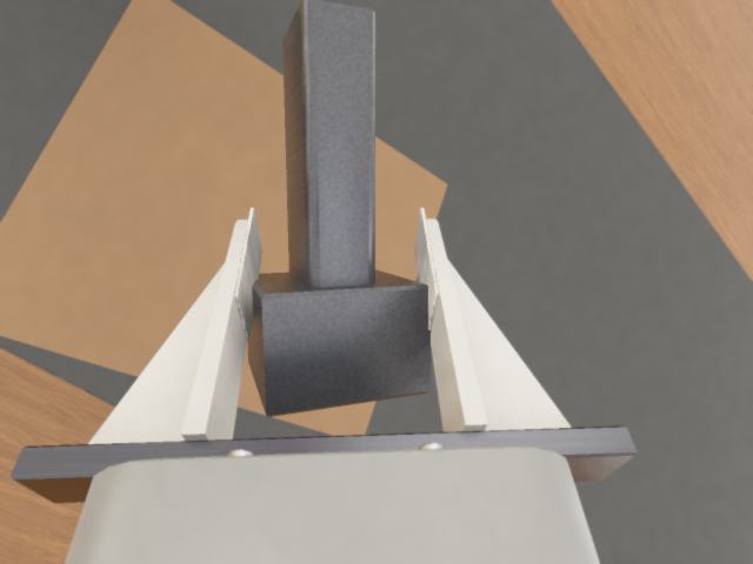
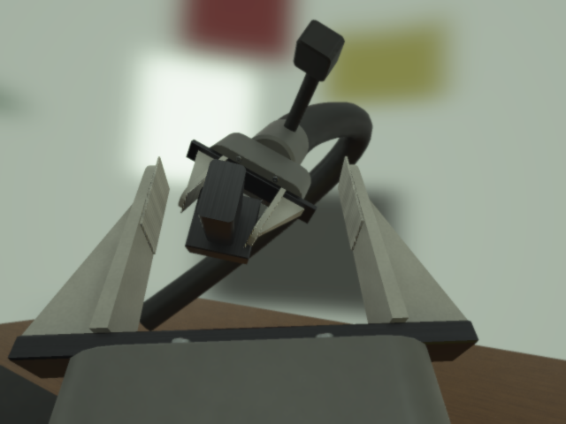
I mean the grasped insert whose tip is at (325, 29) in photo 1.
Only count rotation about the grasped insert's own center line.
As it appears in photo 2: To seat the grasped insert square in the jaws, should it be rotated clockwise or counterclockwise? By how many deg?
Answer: 16.9° clockwise

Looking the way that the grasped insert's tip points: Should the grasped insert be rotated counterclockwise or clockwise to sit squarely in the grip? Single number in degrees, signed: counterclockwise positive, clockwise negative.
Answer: 16.9

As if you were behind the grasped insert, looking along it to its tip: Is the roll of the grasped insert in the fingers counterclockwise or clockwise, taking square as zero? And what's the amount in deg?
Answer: 16.9° clockwise

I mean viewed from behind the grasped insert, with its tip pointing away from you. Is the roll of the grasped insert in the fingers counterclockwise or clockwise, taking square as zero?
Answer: clockwise
